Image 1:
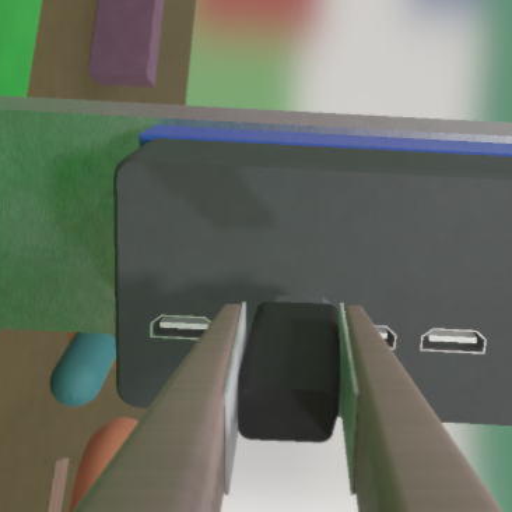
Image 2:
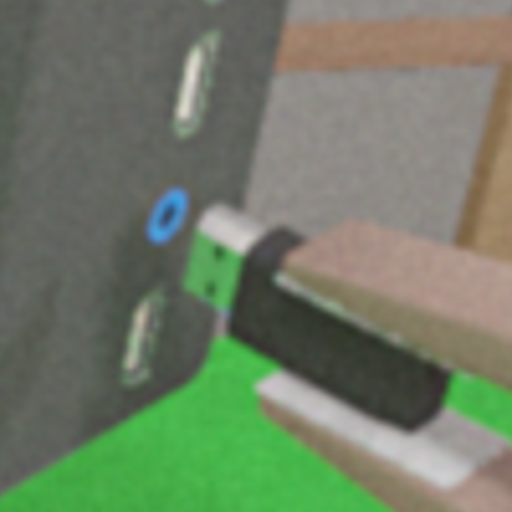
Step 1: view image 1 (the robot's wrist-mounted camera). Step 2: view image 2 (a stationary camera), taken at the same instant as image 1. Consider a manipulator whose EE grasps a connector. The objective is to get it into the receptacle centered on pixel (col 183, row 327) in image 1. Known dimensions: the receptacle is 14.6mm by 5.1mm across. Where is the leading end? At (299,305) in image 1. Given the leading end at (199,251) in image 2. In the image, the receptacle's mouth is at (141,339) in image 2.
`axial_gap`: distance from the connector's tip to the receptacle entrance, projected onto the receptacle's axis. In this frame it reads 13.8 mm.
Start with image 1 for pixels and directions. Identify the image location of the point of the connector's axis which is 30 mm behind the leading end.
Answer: (290,381)
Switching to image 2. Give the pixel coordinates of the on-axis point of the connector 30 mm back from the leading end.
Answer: (377,350)
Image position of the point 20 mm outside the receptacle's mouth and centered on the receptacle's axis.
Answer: (251,400)
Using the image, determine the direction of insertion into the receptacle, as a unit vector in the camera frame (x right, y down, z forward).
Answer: [-0.74, -0.45, 0.50]
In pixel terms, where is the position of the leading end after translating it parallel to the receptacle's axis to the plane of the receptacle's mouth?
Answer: (120,209)
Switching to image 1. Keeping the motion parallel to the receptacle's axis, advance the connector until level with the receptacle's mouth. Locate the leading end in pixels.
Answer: (301,281)
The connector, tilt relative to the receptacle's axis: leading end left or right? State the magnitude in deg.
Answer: Right, 2 degrees
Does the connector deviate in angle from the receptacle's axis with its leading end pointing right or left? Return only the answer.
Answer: Right
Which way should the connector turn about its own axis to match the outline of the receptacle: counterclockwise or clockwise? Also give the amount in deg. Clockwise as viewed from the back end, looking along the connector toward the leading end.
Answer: Clockwise, 2 degrees
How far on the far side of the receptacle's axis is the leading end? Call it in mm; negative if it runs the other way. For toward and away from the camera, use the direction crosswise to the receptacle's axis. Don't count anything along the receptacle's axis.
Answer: -18.4
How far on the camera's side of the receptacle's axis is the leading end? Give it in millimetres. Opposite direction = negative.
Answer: +18.4
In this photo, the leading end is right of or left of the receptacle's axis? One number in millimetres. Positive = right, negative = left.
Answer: +23.8
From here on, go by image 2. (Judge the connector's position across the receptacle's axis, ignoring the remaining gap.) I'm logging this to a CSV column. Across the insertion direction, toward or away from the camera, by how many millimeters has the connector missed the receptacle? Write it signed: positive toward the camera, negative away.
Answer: 26.1
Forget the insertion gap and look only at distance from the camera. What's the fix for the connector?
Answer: Move it away from the camera.
